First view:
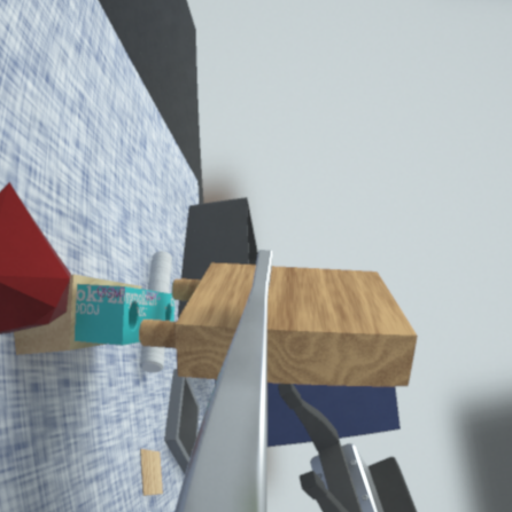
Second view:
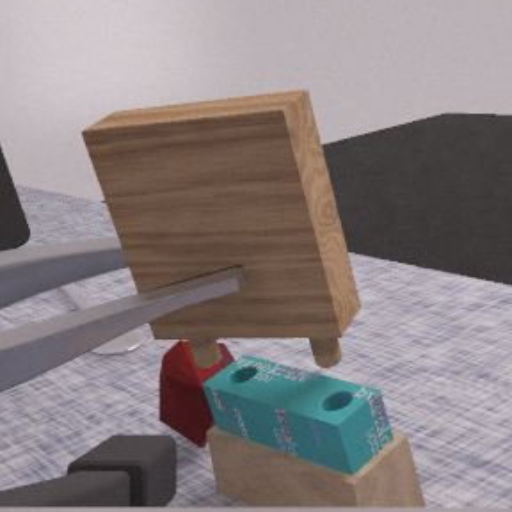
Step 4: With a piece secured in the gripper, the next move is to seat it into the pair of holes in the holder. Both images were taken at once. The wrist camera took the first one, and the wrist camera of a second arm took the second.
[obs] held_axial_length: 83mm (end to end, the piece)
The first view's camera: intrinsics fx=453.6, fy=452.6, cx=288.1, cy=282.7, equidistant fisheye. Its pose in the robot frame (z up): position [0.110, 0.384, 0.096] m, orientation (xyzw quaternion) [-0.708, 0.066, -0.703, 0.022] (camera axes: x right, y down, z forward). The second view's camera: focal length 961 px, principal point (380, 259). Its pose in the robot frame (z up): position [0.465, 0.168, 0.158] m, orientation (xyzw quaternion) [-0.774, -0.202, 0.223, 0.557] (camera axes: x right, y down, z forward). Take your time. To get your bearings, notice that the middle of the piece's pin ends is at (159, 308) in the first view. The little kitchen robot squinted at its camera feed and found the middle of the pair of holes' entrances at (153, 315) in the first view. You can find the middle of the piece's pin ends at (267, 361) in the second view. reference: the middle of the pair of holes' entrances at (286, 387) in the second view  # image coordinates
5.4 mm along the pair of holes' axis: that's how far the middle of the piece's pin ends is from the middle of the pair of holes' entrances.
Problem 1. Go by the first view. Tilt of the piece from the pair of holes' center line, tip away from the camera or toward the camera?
toward
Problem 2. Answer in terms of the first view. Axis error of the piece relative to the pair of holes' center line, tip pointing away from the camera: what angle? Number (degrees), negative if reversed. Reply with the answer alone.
-2
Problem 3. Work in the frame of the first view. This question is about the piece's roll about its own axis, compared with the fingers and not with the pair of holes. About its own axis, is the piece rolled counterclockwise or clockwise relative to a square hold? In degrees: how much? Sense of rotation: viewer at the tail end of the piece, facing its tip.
26° clockwise
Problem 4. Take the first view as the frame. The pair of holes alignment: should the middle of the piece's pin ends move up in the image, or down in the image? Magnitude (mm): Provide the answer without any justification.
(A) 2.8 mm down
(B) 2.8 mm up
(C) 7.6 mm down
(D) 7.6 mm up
A
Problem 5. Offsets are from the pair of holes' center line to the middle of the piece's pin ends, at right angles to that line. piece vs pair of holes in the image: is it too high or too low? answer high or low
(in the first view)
high
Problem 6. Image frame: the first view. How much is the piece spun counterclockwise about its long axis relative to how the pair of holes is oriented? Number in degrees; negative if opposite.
+22
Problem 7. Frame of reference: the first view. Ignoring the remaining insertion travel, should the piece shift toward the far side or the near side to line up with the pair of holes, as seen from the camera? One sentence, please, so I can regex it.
It should shift toward the far side.
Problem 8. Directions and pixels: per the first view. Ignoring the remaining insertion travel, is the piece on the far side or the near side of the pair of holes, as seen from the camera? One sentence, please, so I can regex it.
It is on the near side.
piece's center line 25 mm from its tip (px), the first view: (228, 312)
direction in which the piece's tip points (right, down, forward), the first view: [-1.00, -0.05, -0.01]
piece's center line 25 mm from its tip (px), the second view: (246, 291)
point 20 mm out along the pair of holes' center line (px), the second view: (268, 330)
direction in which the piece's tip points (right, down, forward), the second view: [0.20, 0.89, 0.42]
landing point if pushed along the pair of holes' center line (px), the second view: (272, 376)
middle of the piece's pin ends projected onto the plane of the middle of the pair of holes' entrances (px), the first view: (145, 307)
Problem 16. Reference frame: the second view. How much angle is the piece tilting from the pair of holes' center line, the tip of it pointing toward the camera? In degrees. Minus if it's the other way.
-2
